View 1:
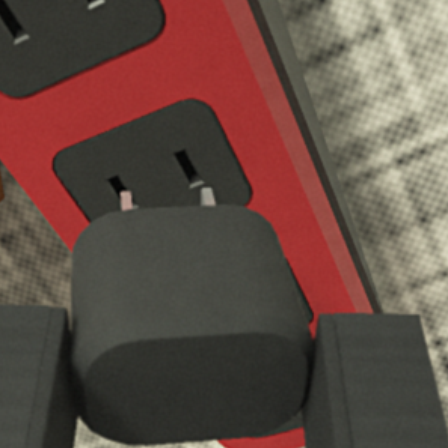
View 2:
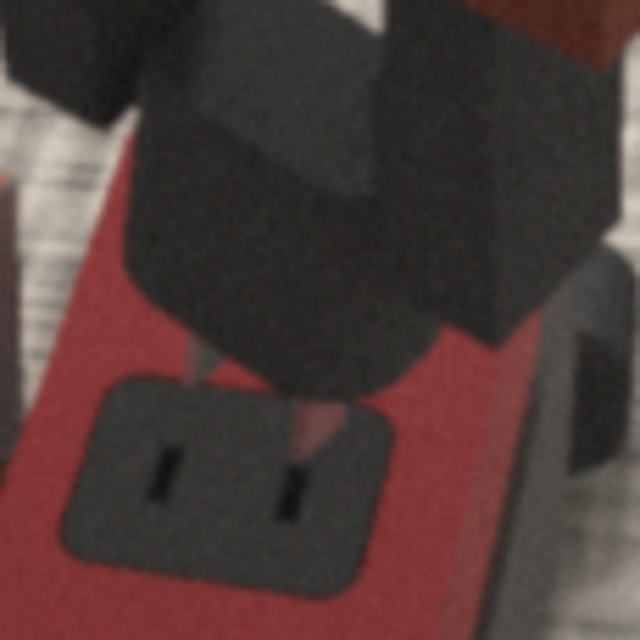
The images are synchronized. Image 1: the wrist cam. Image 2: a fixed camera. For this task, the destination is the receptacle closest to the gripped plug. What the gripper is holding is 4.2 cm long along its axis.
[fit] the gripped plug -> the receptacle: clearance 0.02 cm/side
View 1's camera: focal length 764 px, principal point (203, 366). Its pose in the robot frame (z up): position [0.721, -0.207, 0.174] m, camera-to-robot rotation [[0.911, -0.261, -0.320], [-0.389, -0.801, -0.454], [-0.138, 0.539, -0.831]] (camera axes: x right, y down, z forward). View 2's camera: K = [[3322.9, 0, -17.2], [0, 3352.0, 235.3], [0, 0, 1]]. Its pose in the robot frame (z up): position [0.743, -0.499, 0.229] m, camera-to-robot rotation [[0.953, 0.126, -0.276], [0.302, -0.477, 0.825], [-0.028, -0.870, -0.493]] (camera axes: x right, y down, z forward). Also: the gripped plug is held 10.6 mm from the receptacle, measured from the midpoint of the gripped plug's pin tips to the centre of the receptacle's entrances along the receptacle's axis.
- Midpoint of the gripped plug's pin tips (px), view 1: (166, 206)
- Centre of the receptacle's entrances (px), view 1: (154, 181)
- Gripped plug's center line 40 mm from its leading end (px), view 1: (195, 380)
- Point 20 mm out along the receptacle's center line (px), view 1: (147, 259)
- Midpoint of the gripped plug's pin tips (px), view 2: (261, 404)
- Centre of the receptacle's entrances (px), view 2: (227, 482)
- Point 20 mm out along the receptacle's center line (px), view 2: (213, 347)
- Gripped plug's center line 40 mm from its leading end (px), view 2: (312, 103)
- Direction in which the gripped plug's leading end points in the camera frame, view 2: [-0.05, 0.68, 0.74]
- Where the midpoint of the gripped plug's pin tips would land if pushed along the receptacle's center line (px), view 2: (268, 475)
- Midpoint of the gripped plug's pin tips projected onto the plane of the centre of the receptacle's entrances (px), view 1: (168, 166)
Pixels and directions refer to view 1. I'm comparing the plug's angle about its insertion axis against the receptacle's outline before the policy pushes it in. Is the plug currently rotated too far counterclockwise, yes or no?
No.
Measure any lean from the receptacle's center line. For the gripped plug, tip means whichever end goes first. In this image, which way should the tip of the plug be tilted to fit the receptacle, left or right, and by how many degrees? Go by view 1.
Right, 7 degrees
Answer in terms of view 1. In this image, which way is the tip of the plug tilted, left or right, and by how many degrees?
Left, 7 degrees
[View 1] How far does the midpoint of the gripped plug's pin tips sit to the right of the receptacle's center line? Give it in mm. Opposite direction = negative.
2
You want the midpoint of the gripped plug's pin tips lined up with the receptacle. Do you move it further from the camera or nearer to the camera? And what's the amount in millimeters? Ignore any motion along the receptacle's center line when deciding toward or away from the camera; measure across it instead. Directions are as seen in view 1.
Further, 3 mm
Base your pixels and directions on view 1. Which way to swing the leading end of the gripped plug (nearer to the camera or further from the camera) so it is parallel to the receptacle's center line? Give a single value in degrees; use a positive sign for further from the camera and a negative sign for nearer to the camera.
-7
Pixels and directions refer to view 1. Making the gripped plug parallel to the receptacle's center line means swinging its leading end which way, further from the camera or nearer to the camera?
Nearer
